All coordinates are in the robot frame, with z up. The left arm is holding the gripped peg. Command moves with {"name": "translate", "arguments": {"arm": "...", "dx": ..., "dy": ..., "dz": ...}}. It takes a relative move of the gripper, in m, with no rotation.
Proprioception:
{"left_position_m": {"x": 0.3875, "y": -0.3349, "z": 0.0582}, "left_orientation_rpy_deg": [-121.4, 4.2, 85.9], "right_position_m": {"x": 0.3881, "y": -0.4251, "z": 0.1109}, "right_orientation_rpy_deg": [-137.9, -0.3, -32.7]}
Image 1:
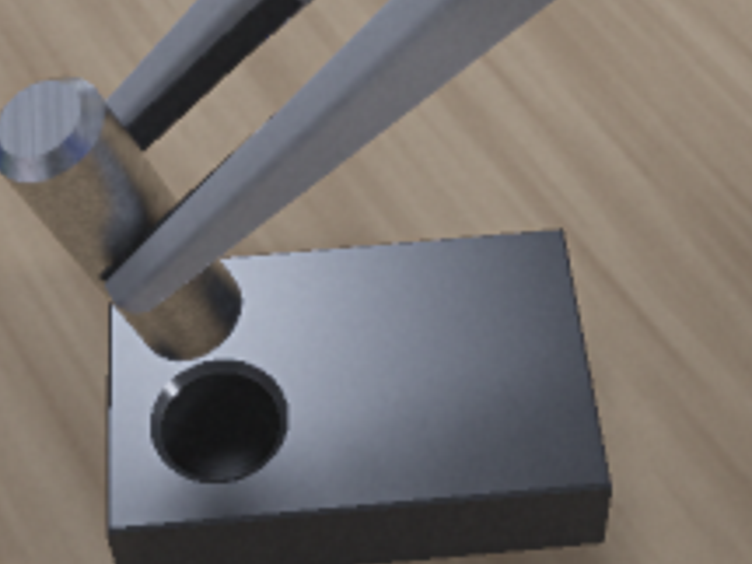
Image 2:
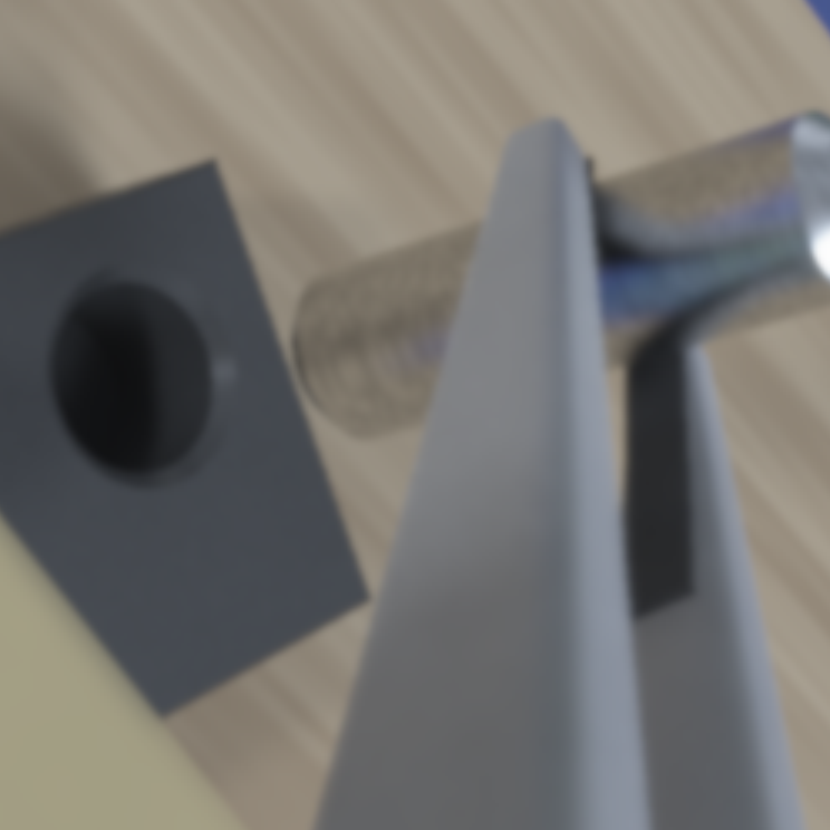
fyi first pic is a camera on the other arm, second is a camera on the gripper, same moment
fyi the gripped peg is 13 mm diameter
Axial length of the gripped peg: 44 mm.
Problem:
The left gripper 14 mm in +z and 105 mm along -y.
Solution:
{"name": "translate", "arguments": {"arm": "left", "dx": 0.0000, "dy": -0.1050, "dz": 0.0140}}
